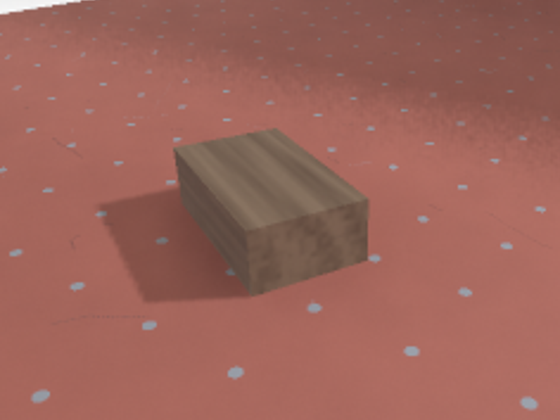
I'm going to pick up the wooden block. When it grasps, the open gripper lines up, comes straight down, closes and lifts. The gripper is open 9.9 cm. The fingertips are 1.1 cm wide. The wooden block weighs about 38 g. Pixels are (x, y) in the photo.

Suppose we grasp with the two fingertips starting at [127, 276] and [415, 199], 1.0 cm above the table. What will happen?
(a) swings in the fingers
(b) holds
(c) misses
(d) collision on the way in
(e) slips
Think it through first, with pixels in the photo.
Way in: clear.
The fingers overlap it by 1.2 cm from their tips.
Width at the pads: 4.0 cm
Once gripped, the pads press on it head-on.
Weight: about 38 g
Center of mass: [265, 201], 2.2 cm horizontally from the middle of where it's gripped
The pads can hold that.
Answer: b
